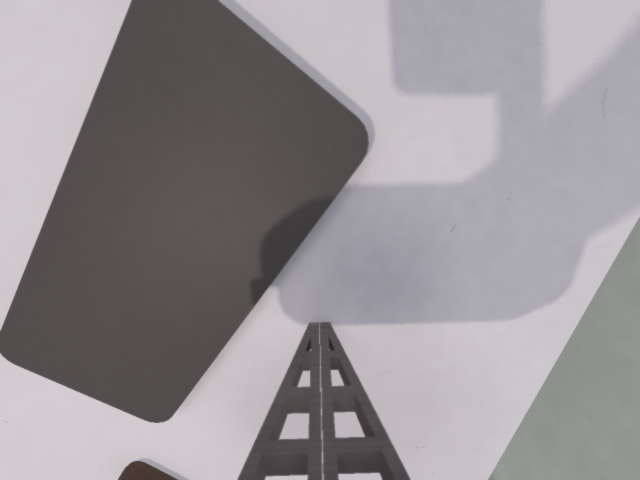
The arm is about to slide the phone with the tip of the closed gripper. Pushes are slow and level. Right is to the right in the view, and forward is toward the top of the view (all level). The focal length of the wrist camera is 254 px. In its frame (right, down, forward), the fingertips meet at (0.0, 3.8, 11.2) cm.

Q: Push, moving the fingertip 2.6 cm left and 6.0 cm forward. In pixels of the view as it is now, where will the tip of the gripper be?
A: (248, 188)

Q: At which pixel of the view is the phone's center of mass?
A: (167, 255)

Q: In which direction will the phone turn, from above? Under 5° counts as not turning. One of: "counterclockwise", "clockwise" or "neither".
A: counterclockwise
